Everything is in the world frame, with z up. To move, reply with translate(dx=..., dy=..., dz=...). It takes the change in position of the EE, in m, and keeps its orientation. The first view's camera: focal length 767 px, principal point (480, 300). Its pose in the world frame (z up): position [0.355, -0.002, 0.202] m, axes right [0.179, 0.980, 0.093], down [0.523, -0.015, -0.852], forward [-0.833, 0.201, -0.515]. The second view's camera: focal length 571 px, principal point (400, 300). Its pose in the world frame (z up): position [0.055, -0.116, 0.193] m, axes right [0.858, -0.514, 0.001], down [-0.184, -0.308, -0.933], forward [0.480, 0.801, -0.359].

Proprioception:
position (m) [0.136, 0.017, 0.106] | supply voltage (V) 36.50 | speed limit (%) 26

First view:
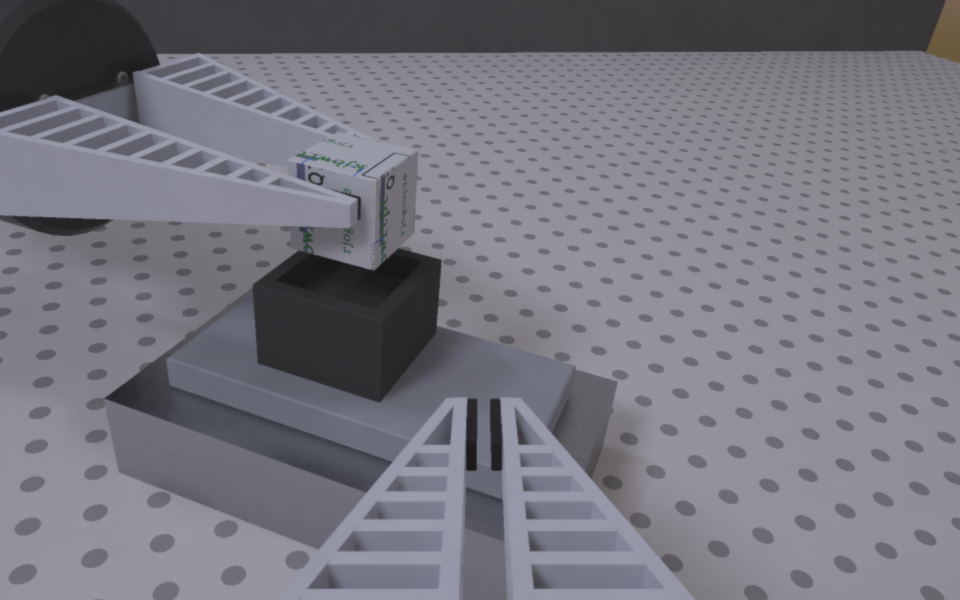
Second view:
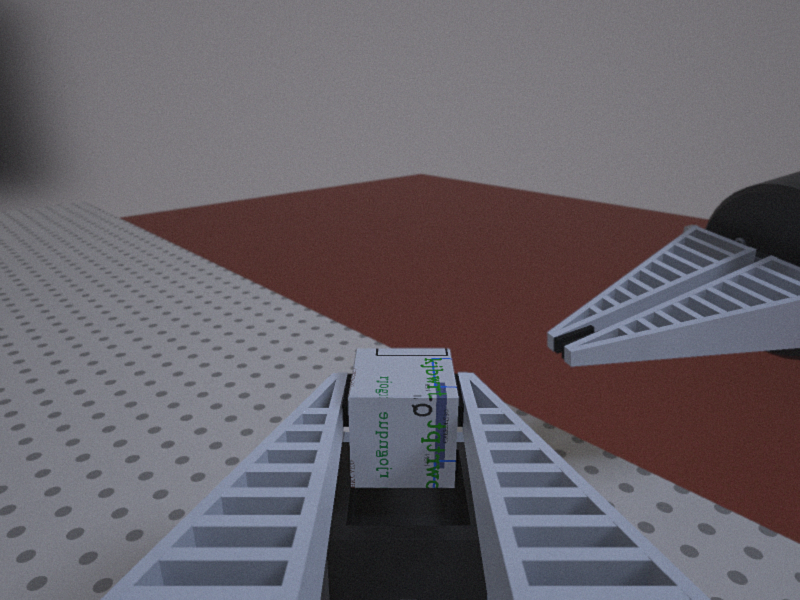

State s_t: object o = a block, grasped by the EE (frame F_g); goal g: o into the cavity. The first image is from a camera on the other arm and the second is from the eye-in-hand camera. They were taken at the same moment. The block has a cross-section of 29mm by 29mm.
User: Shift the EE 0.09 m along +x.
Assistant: translate(dx=0.090, dy=0.000, dz=0.000)
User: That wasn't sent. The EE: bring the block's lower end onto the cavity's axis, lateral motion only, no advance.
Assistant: translate(dx=0.001, dy=-0.001, dz=0.000)
